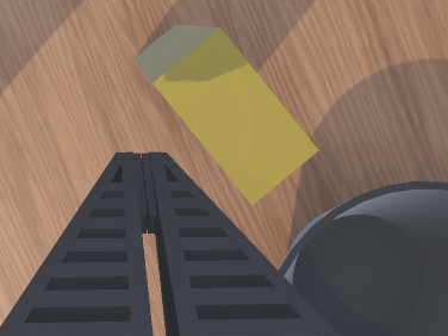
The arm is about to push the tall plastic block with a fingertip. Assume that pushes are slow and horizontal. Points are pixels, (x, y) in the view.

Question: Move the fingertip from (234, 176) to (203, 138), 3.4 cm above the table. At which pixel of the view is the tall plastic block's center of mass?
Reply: (204, 93)

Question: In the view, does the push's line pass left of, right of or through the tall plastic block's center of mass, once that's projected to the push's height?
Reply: Left of it

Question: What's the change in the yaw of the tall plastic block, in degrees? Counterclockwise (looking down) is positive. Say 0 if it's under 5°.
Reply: -9
